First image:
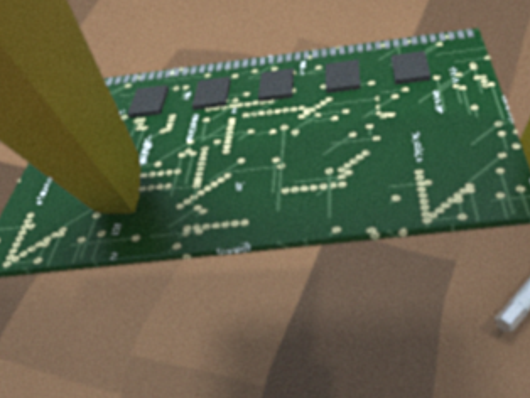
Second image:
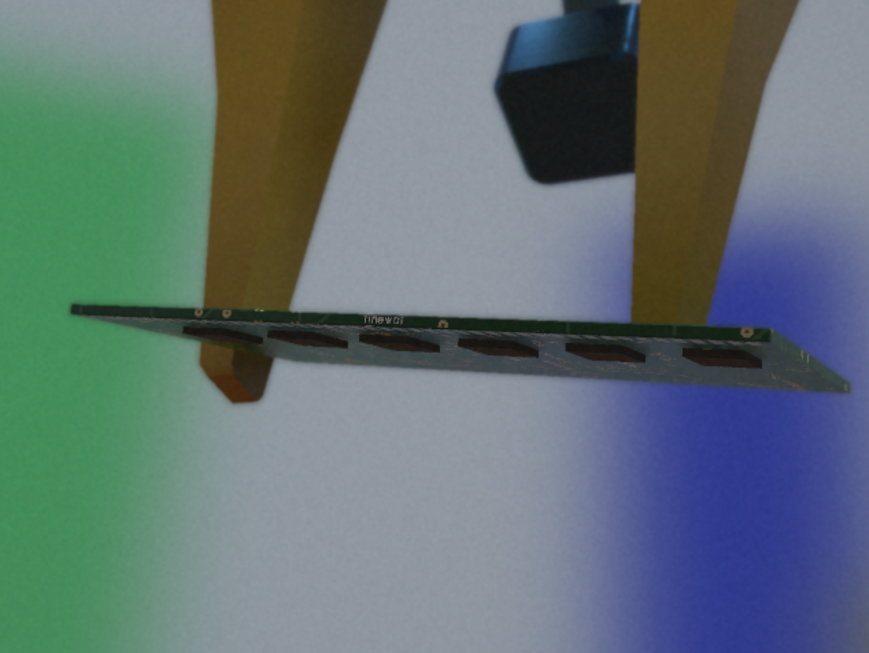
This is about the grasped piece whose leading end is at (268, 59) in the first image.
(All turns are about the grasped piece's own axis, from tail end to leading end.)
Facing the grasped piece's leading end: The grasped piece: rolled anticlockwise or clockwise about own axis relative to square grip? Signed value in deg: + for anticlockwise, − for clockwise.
-7
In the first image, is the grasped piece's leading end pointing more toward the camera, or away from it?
Away
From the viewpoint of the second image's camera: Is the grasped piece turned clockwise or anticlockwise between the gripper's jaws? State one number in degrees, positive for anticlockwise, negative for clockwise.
-7
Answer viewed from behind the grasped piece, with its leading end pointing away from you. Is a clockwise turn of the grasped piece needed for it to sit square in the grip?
Yes
